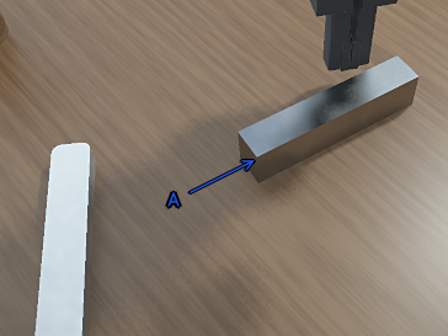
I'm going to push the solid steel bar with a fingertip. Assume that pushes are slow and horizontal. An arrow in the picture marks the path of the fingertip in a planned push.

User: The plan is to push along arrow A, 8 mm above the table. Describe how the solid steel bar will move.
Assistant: It slides along with almost no turn.
